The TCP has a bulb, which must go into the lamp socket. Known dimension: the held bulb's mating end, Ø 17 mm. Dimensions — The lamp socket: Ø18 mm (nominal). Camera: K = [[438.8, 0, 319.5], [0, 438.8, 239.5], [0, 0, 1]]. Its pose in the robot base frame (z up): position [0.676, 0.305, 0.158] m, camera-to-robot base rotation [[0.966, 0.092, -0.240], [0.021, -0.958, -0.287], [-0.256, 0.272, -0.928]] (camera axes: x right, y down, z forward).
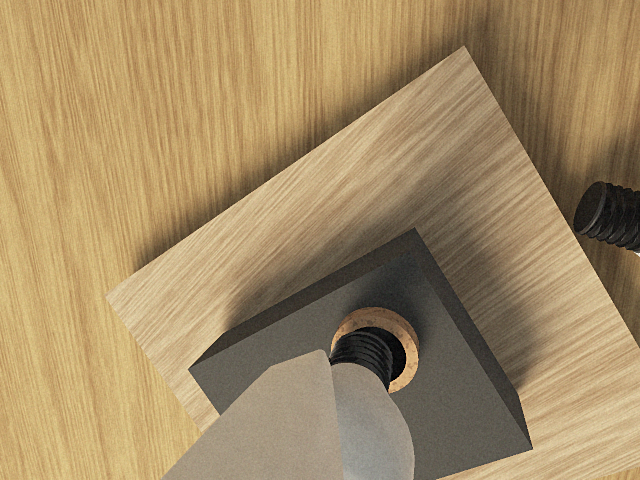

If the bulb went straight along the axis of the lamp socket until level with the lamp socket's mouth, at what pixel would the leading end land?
(365, 350)
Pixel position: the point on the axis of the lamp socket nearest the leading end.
(371, 363)
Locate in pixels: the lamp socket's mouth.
(373, 356)
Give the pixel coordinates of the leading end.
(362, 357)
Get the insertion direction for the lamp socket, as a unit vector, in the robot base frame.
[0.00, 0.00, -1.00]
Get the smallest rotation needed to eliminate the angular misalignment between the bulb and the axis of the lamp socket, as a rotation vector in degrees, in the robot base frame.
[0, 0, 0]
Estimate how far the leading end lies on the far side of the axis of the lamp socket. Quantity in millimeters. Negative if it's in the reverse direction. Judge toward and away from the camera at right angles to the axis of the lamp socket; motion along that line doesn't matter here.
-1
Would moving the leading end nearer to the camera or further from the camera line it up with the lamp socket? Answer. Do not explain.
Further
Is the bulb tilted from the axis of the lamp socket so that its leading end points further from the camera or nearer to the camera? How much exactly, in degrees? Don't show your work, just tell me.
0°
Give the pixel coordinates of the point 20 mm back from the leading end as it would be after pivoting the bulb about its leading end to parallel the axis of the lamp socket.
(348, 403)
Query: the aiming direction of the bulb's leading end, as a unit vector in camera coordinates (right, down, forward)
[0.25, -0.27, 0.93]
